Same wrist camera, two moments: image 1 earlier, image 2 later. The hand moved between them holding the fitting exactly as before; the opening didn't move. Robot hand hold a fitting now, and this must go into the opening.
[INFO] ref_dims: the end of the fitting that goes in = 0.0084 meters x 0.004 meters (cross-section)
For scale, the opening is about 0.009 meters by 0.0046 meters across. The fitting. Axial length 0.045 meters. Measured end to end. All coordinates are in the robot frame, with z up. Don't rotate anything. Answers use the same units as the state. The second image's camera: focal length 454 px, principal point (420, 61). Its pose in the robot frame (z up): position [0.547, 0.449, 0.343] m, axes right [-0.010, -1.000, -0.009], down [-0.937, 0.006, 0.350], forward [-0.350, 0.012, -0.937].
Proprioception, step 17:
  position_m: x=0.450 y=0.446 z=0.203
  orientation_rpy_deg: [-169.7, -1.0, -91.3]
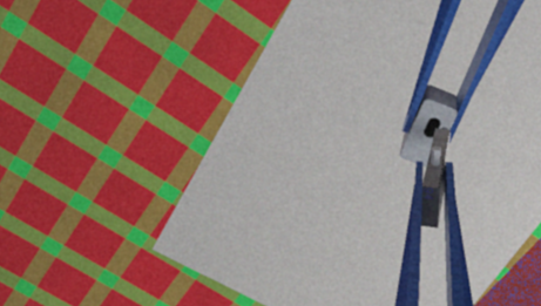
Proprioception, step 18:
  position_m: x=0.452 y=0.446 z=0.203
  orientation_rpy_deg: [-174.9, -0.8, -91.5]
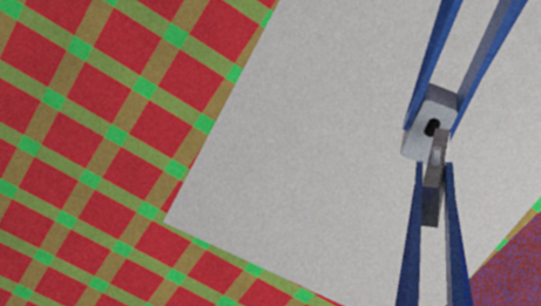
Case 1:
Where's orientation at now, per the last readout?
[-174.9, -0.8, -91.5]
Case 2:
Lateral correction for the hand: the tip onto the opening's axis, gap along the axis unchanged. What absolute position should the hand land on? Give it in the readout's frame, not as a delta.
x=0.454 y=0.451 z=0.203
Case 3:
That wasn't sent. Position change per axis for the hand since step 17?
x=0.002 y=0.000 z=0.000
